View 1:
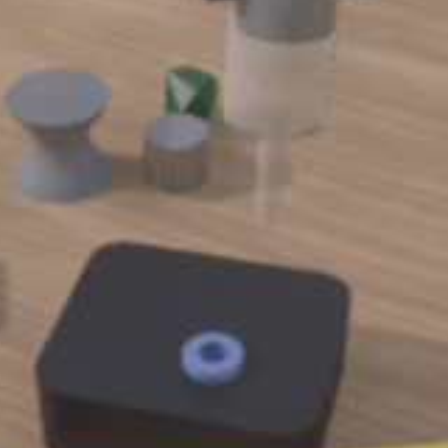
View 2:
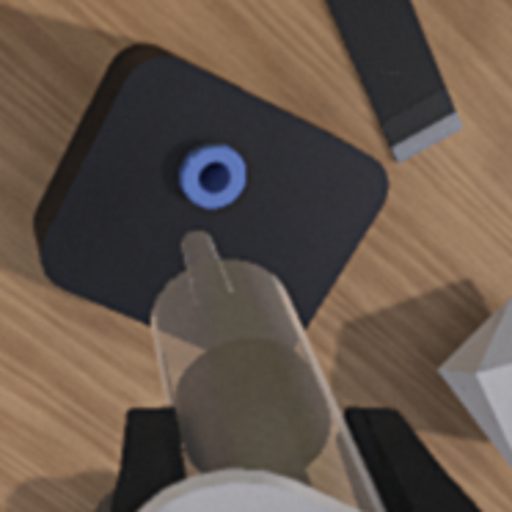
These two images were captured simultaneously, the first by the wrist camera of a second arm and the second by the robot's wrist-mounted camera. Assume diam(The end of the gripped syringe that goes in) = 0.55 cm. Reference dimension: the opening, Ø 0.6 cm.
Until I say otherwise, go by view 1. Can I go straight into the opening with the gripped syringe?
No. Swing the gripped syringe's tail end 2° to the left and 10° toward the viewer, pivoting on its leading end. Move the gripped syringe 0.92 cm to the left and 0.46 cm toward the viewer. Then guide it straight in.
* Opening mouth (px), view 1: (213, 352)
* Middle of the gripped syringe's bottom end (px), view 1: (267, 221)
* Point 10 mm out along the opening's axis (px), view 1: (213, 313)
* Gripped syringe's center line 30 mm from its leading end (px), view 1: (281, 60)
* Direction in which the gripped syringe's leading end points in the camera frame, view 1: [-0.01, 0.83, 0.55]
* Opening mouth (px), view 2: (214, 177)
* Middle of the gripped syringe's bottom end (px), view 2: (196, 243)
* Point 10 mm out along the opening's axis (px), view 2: (230, 193)
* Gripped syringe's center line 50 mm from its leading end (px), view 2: (273, 488)
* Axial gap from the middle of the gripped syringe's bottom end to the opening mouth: 2.79 cm
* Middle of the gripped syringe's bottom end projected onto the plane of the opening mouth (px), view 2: (159, 191)
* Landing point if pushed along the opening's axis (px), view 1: (262, 337)

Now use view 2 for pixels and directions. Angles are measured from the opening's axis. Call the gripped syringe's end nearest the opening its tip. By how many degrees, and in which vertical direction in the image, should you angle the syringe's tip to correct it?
9° down

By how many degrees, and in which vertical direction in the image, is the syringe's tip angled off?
9° up

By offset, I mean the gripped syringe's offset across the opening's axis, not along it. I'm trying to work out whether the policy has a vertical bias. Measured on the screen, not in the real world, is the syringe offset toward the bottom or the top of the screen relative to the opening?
Bottom

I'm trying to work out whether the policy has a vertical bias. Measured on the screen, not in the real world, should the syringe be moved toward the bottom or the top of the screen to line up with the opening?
Top
